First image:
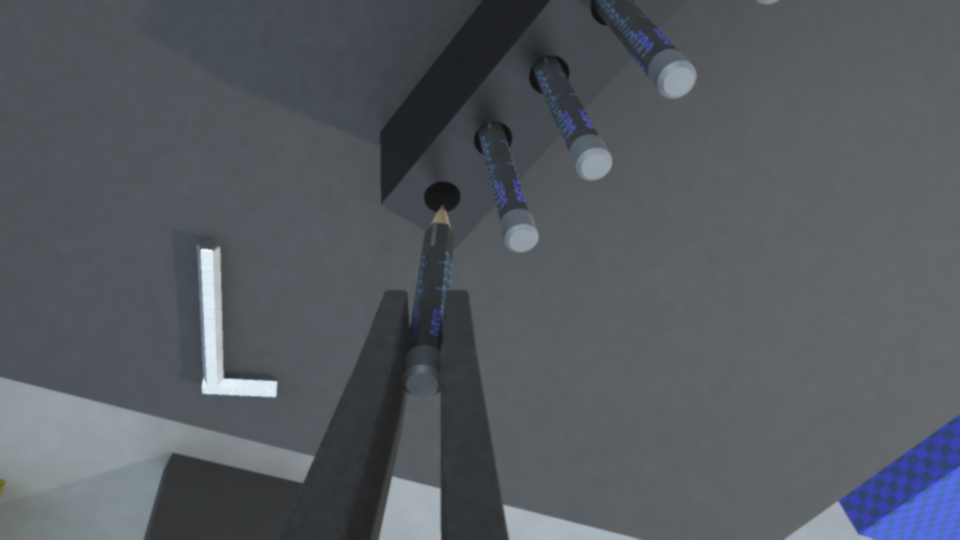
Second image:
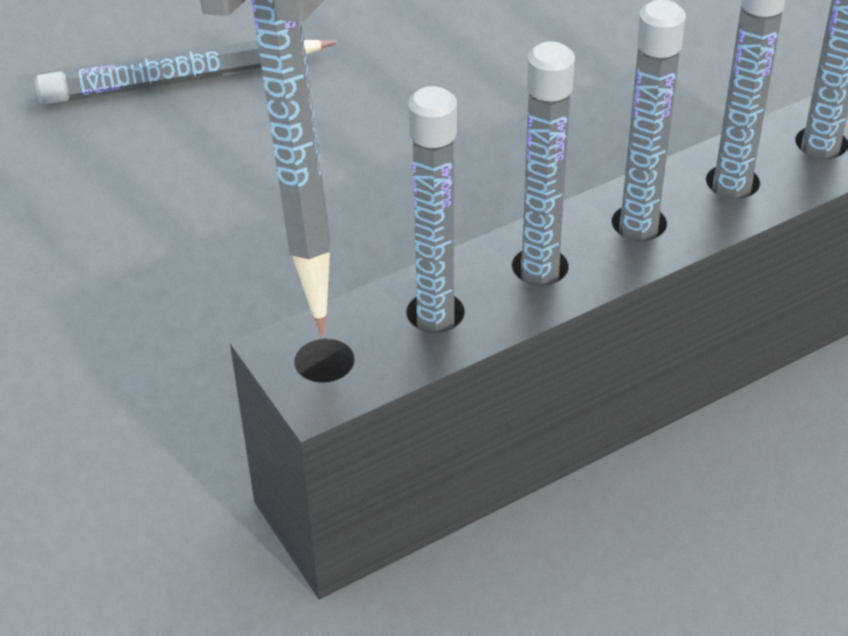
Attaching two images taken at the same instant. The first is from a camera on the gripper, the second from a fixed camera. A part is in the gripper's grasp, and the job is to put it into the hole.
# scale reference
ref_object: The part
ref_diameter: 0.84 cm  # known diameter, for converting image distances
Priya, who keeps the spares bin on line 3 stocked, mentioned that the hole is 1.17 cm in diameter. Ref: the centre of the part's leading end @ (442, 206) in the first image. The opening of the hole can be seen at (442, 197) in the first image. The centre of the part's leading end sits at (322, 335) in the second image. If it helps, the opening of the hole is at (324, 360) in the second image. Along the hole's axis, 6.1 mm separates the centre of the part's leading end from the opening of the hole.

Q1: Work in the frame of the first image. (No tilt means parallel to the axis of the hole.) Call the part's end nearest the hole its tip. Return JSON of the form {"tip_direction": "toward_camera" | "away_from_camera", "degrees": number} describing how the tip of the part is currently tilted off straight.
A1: {"tip_direction": "away_from_camera", "degrees": 9}
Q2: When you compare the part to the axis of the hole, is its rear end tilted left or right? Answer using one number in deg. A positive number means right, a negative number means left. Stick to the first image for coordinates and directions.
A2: -6
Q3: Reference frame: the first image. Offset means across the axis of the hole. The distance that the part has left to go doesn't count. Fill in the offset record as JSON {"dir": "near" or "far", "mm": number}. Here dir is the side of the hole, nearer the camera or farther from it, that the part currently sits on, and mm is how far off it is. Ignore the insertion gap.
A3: {"dir": "near", "mm": 0.7}
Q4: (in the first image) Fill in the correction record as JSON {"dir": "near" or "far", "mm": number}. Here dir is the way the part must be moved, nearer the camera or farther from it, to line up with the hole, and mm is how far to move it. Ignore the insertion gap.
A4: {"dir": "far", "mm": 0.7}
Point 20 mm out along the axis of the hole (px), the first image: (447, 233)
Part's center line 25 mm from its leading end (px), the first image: (438, 243)
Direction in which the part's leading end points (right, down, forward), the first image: [0.00, -0.49, 0.87]
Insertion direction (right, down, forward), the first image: [-0.12, -0.61, 0.78]
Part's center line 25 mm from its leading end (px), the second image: (306, 222)
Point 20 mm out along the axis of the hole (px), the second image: (317, 285)
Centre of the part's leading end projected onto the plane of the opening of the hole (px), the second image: (324, 357)
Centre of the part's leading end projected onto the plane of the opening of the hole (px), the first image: (441, 195)
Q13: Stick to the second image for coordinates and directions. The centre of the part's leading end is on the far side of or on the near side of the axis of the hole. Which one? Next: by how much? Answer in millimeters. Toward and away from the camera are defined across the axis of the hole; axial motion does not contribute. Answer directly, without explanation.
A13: 0.7 mm to the far side
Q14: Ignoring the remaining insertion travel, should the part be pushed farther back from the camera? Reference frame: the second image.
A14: No.
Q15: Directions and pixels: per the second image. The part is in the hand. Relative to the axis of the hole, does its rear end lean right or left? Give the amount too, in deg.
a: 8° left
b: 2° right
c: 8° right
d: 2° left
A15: d
